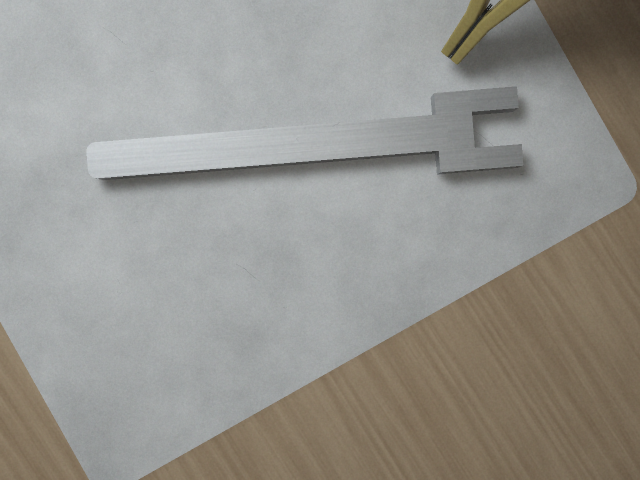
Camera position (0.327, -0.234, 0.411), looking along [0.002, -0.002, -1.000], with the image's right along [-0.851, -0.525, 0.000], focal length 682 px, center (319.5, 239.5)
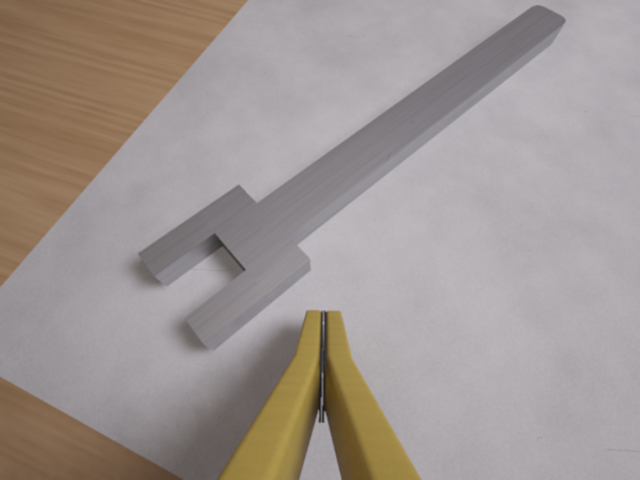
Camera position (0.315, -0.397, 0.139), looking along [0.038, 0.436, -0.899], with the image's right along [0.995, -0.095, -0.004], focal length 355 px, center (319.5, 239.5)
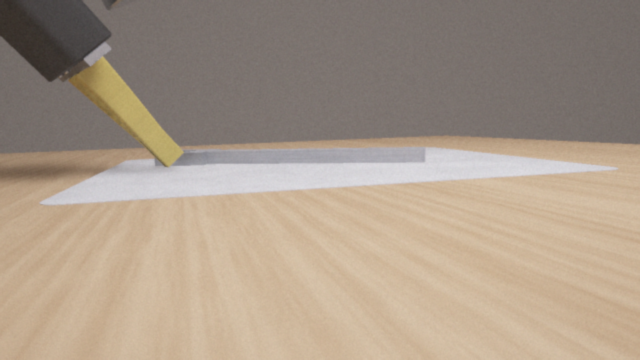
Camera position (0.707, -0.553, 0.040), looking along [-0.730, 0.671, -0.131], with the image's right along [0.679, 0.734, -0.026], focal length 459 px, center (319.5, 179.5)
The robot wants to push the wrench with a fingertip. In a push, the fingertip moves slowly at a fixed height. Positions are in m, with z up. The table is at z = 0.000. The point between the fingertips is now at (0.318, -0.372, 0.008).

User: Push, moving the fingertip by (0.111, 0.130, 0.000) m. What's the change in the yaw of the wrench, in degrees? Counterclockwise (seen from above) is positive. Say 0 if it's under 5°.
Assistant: 0
